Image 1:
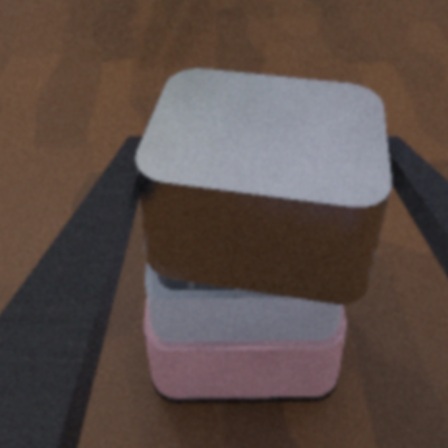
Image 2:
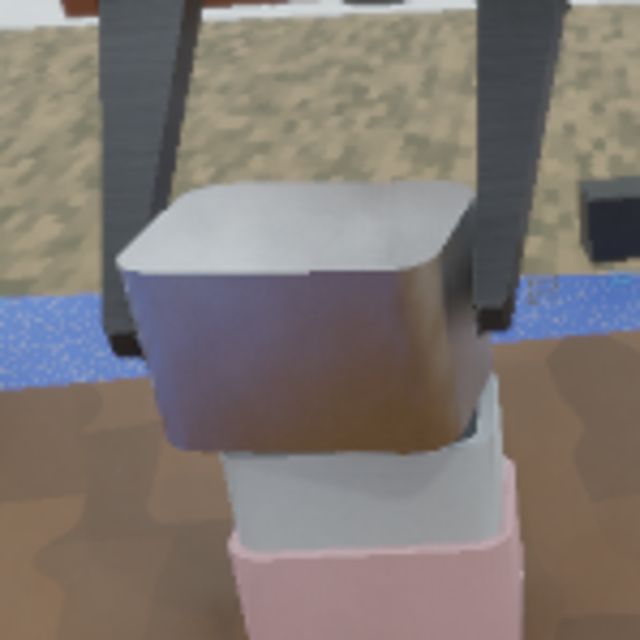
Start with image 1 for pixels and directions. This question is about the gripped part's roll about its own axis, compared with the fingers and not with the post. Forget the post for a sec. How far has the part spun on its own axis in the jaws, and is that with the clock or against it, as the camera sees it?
10 degrees with the clock
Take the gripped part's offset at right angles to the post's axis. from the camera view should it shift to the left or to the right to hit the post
to the left
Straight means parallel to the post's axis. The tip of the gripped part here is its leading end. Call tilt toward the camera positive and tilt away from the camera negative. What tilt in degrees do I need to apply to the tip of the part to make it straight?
-2°
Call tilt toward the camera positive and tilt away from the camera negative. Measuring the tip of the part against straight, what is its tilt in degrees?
+2°
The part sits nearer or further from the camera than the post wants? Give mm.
Further, 1.8 mm.
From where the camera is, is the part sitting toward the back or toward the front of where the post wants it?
back
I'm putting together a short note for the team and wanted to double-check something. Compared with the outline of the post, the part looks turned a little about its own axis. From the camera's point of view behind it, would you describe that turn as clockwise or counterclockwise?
Clockwise
